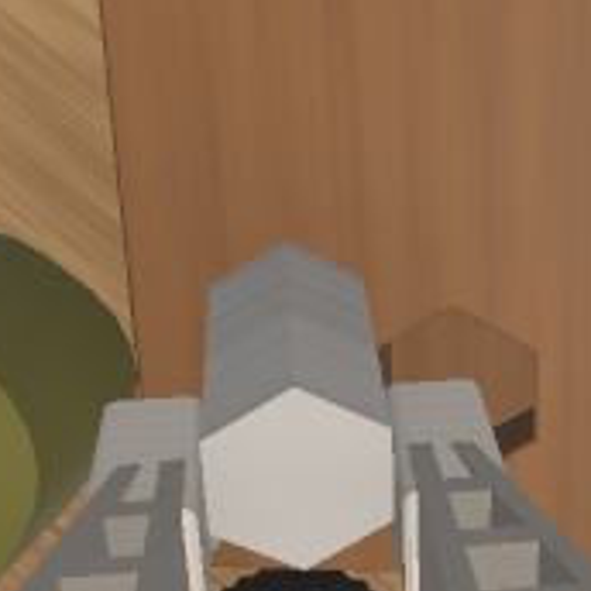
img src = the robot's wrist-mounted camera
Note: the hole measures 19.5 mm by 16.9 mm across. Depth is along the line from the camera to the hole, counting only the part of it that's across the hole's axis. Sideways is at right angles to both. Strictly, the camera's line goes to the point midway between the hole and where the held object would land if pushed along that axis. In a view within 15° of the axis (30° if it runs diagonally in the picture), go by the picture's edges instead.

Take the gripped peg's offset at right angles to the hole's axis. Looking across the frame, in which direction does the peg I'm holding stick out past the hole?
To the left.

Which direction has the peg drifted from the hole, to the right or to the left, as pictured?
It has drifted to the left.

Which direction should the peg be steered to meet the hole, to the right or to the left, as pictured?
It should be steered to the right.

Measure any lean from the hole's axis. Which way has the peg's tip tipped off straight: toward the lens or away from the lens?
Toward the lens, by 2.2°.

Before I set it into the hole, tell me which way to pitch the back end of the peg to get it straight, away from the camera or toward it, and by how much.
Toward the camera by 2.2°

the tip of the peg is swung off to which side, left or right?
left

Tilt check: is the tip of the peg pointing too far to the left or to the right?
left

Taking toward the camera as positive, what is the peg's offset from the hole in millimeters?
0.7 mm

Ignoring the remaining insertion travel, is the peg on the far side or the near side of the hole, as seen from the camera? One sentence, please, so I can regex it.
It is on the near side.

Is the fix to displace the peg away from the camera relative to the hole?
Yes
